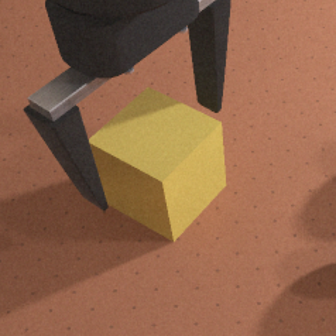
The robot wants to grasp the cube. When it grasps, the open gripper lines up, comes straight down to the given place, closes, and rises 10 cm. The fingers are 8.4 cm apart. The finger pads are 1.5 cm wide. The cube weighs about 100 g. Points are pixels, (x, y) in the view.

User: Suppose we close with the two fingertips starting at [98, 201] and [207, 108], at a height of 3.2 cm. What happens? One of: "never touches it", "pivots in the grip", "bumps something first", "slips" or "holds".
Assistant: holds
